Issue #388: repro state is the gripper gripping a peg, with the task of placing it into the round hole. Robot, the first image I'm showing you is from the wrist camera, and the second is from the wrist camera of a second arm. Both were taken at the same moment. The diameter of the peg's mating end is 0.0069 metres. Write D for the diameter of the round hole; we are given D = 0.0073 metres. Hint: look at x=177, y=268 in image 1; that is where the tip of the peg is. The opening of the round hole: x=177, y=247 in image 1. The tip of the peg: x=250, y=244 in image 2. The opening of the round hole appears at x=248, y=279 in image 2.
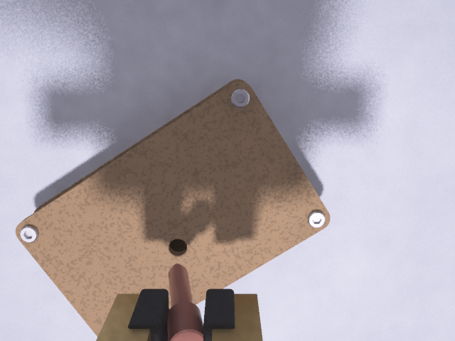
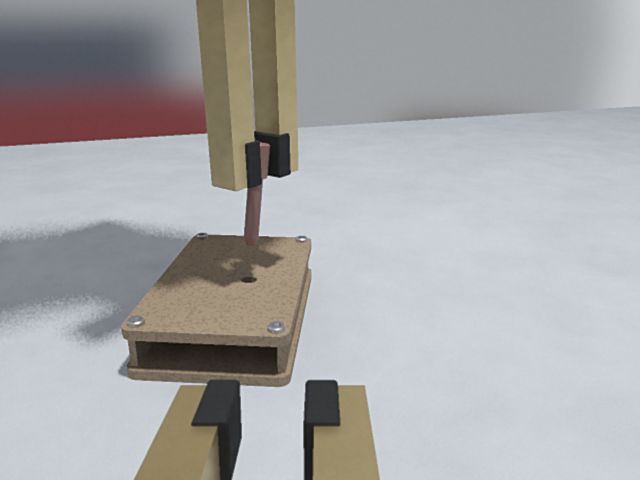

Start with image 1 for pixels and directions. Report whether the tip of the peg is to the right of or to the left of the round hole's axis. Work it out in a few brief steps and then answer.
Tip at x=177, y=268, round hole at x=177, y=247
Gap along the axis ≈ 17.2 mm
Pushed straight in, it lands at x=180, y=249
Its miss has a component of 3.4 px to the right
Scale that way ≈ 2.52 px/mm
Offset = 3.4 / 2.52 = 1.3 mm
=> right

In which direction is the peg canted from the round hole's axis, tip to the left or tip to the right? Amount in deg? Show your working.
Tip at x=177, y=268
30 mm back along its center line: x=183, y=314
If it were straight, that would be at x=169, y=313
The difference has a component of 14.1 px to the right
At about 3.33 px/mm, that's 14.1 / 3.33 = 4.2 mm
Its rear end leans asin(4.2 / 30) = 8° that way, so its tip points to the left
=> 8 deg left
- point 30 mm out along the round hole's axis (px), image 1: x=170, y=283
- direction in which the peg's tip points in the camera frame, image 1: [-0.16, -0.25, 0.95]
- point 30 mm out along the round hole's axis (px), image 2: x=246, y=218
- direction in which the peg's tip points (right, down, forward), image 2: [-0.10, 0.96, 0.26]
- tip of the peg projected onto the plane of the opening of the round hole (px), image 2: x=252, y=279
